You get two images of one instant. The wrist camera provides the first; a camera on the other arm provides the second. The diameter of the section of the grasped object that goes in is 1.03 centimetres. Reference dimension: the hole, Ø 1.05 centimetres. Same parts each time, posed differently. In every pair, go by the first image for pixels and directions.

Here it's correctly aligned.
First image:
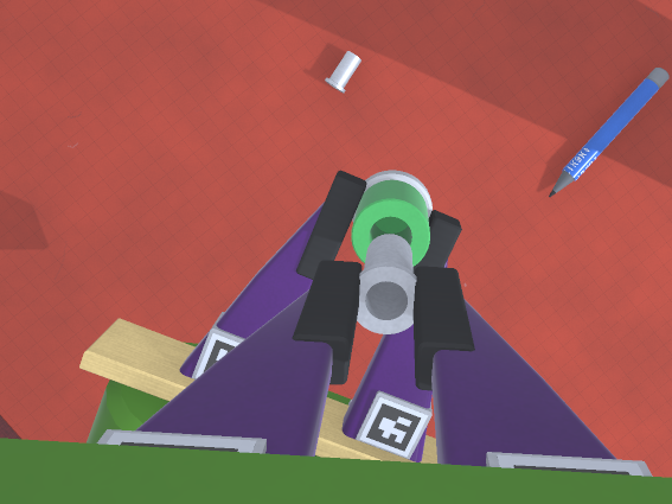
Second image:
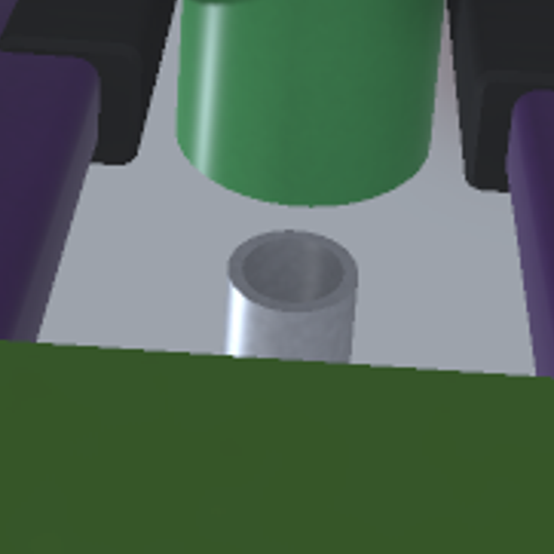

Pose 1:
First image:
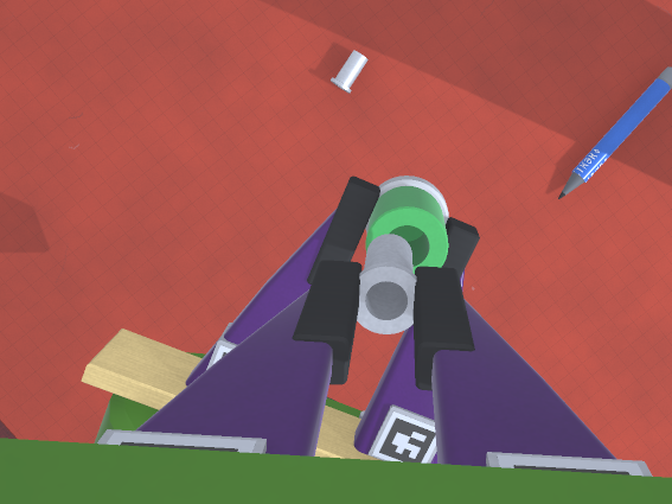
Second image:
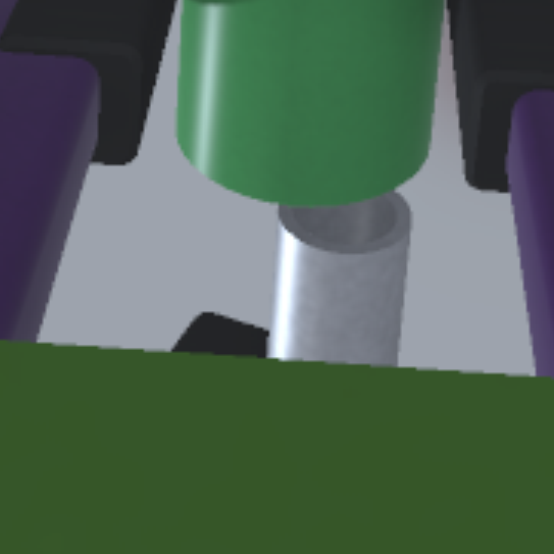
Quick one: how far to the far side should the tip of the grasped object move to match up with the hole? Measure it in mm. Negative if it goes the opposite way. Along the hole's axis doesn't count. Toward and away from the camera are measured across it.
-0.1
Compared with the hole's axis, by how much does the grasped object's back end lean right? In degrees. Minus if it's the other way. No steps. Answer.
0
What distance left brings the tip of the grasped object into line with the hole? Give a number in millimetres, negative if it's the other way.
-4.0
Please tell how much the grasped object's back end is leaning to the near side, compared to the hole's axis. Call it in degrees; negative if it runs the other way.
0
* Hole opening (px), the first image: (406, 246)
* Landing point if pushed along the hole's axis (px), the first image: (390, 246)

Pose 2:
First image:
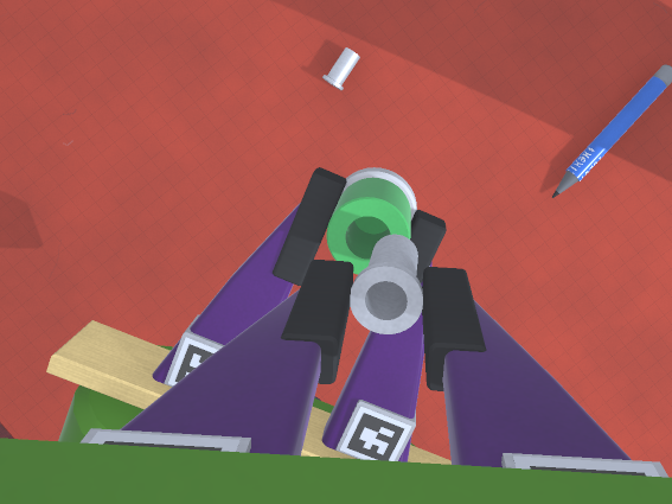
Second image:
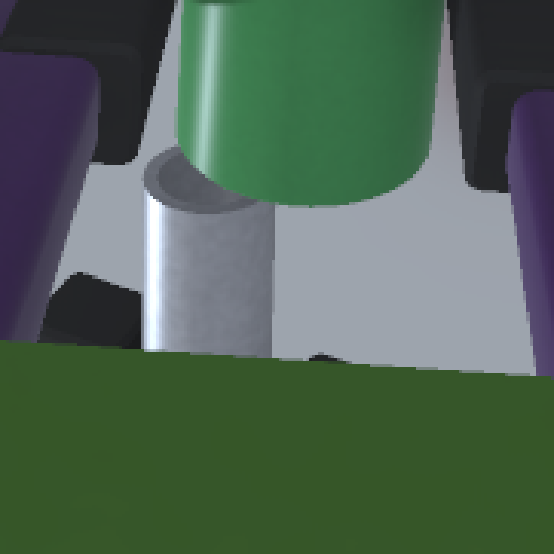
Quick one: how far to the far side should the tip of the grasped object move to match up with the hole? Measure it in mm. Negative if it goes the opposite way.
-1.7
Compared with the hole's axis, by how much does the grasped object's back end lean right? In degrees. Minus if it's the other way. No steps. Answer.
-2
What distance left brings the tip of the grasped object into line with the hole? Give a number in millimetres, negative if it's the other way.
6.7
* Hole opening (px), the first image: (368, 237)
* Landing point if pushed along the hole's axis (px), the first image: (395, 249)

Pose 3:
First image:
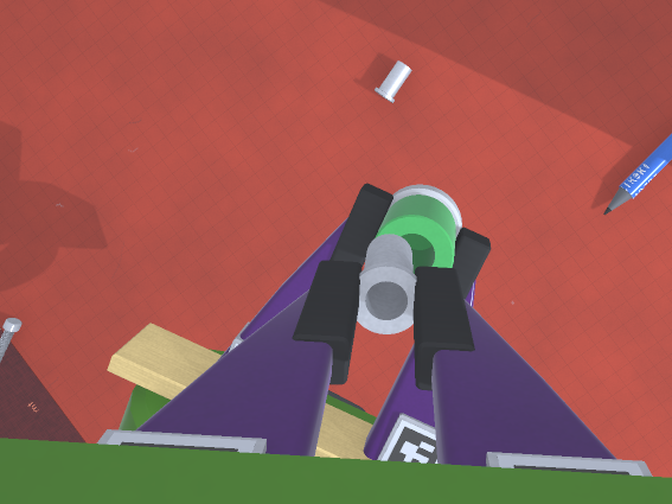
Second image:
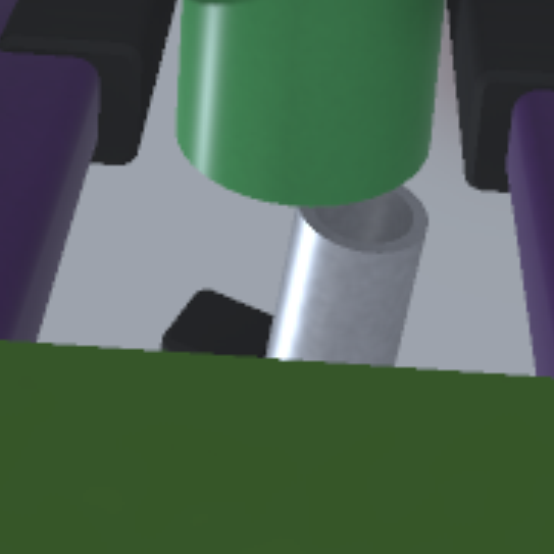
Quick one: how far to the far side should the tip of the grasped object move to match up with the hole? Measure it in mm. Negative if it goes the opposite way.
0.5
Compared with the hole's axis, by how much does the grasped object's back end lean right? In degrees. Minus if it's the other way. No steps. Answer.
6
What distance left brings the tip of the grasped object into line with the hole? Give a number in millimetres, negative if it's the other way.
-5.0
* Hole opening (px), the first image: (412, 254)
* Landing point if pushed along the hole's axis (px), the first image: (392, 246)

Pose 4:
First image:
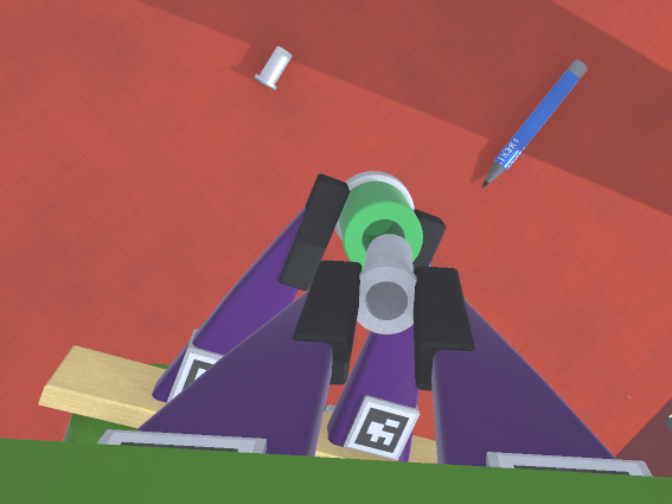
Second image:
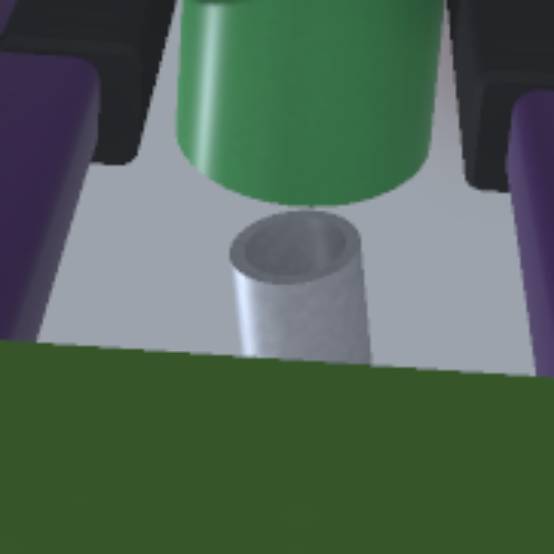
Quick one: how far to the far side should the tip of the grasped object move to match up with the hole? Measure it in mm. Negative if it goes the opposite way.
0.0
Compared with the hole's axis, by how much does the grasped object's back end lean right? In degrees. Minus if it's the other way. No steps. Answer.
-9
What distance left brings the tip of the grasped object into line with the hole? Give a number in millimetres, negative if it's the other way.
0.0
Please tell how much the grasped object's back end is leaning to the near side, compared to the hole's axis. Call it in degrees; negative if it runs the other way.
4
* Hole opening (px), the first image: (383, 239)
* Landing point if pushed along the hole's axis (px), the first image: (383, 240)

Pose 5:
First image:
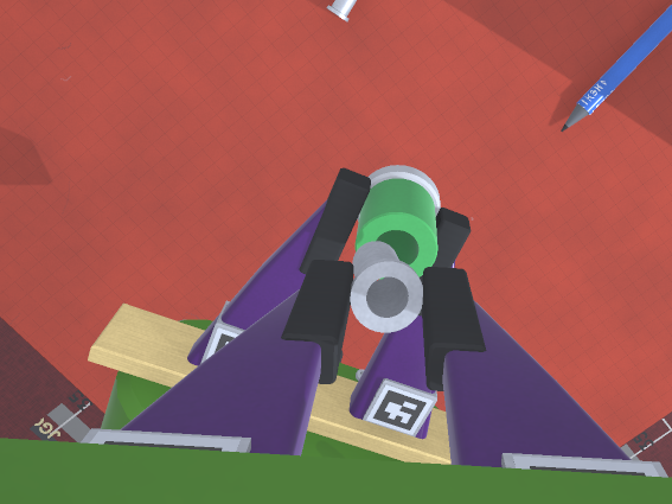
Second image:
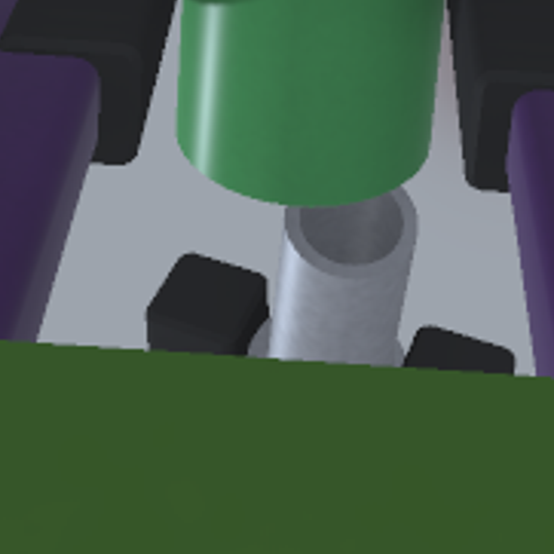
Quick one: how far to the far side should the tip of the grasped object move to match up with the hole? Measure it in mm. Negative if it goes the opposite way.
-0.4
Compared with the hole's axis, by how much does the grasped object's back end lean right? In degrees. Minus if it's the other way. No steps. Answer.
8
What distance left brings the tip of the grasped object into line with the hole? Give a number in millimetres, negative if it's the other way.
-4.5
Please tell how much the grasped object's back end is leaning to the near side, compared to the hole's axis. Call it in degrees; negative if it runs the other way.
18
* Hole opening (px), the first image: (396, 249)
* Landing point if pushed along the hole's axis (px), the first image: (376, 249)
